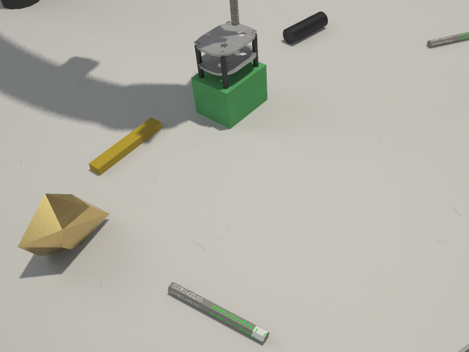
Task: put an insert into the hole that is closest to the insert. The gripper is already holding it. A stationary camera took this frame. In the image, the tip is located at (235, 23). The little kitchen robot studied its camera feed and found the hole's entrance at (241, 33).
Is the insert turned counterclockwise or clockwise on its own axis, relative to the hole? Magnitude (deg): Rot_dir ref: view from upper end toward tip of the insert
Unclear from this view: somewhere between 19 degrees clockwise and 33 degrees counterclockwise. A closer look or another angle would help.
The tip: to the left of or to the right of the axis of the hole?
Left
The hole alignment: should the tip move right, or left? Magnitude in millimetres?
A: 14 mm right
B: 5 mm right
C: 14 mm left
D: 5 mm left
B
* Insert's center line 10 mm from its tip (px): (234, 13)
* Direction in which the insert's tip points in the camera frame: [0.07, 0.71, 0.70]
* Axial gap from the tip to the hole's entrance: 9 mm
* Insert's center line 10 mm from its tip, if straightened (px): (234, 13)
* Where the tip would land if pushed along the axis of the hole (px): (236, 32)
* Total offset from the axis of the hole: 6 mm
